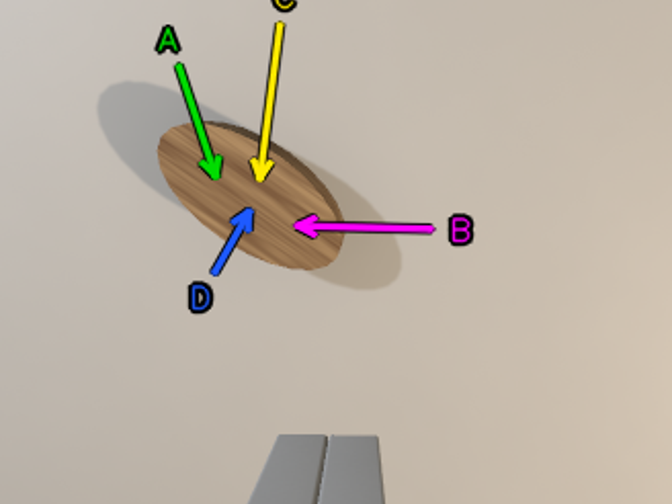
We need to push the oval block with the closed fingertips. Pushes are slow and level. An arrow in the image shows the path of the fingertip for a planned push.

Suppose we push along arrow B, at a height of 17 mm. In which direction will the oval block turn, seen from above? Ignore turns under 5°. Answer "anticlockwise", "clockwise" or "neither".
clockwise
